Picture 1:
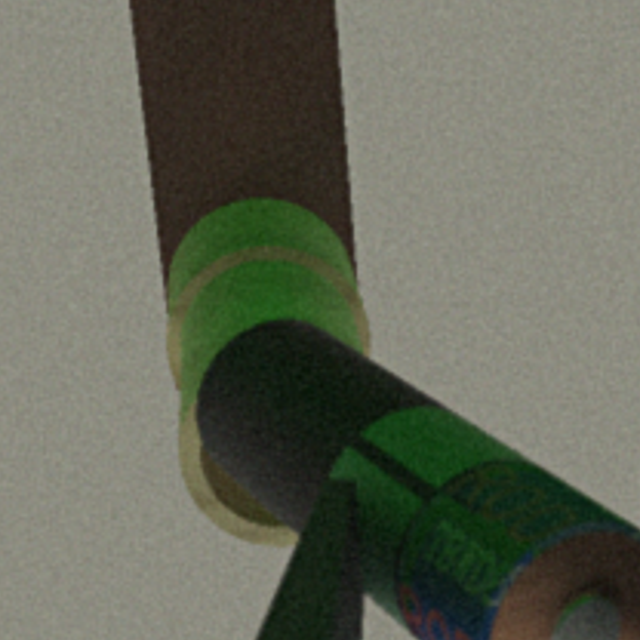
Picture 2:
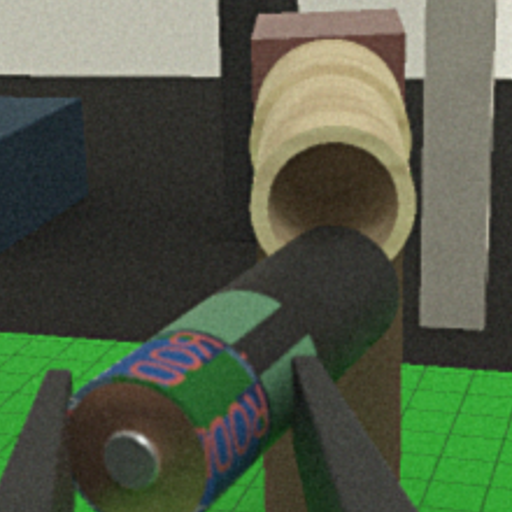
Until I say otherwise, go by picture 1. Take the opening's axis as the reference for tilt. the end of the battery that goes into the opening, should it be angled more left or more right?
right

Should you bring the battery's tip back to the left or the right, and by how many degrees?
The right, 21°

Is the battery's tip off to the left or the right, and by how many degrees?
The left, 21°

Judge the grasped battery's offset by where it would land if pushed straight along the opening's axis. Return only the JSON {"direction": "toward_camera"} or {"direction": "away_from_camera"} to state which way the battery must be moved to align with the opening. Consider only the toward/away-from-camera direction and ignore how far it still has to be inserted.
{"direction": "away_from_camera"}

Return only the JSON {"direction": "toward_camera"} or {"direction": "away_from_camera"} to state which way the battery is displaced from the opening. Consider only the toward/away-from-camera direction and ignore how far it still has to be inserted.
{"direction": "toward_camera"}
